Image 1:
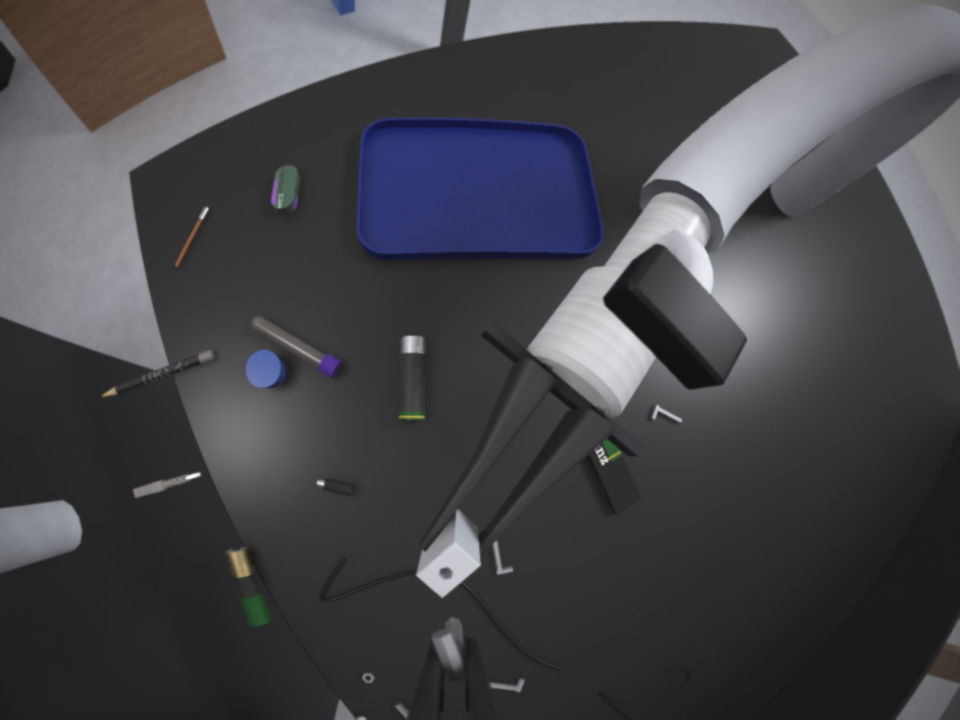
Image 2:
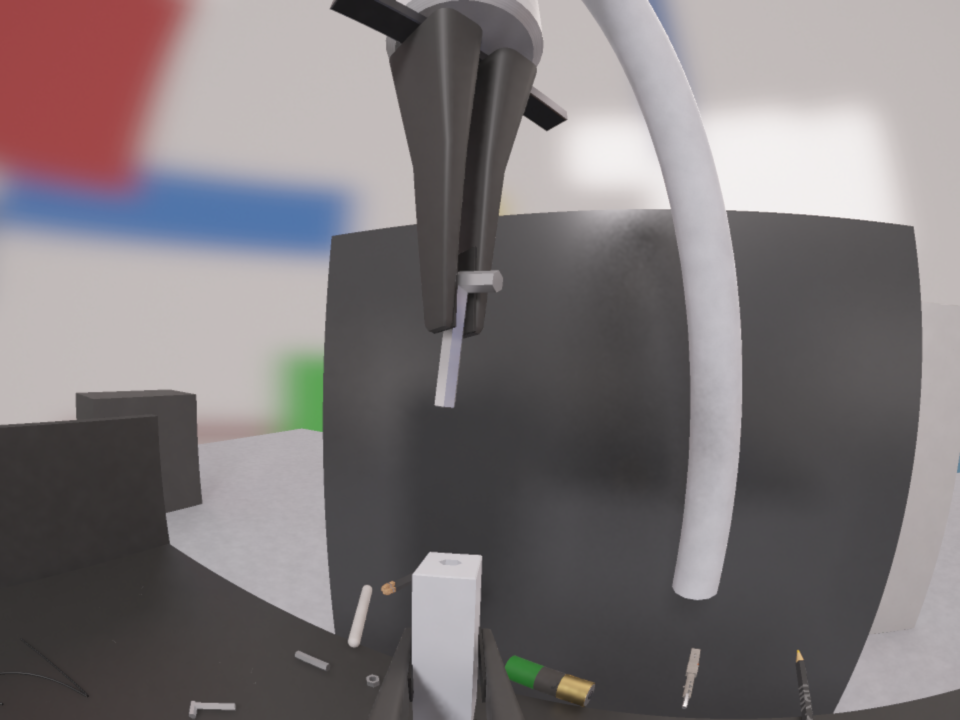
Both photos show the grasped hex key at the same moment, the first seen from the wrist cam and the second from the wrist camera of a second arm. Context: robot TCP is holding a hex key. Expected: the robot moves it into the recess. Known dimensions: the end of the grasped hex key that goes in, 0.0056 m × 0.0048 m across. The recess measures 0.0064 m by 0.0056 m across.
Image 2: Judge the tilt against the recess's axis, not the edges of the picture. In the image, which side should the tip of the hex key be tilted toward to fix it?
Right
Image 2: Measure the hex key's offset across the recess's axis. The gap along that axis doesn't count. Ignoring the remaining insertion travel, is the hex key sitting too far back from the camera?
No.
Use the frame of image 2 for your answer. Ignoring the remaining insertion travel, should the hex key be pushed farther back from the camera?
Yes.
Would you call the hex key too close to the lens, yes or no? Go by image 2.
Yes
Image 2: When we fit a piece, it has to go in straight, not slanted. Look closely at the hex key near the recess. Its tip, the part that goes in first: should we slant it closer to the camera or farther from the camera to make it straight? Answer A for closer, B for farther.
A
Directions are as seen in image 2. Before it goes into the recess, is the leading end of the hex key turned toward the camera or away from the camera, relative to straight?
away
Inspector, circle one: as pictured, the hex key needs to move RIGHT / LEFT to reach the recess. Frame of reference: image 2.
Right
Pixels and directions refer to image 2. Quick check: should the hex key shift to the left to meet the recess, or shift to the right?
It should shift to the right.
